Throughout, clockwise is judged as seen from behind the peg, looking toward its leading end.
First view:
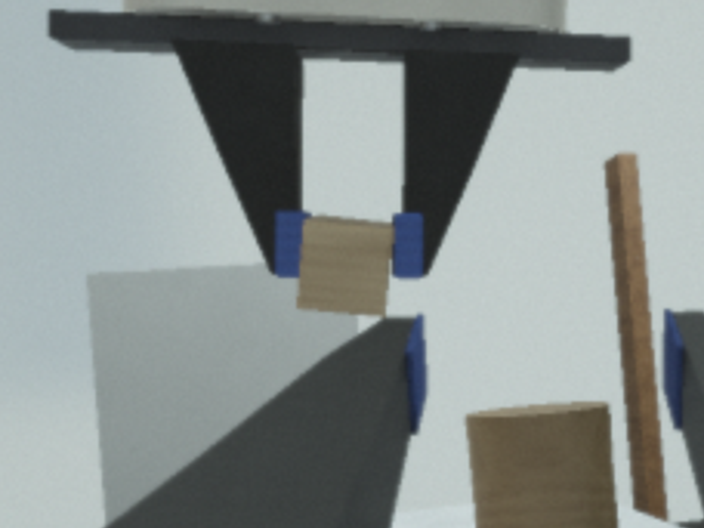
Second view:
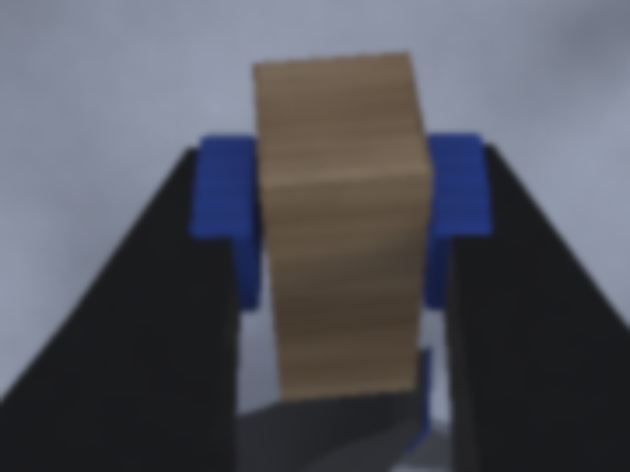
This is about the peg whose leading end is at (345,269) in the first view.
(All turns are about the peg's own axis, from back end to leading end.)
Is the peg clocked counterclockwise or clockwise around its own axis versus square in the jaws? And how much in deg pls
5 degrees counterclockwise

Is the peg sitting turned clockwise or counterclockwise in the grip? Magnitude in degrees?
5 degrees counterclockwise
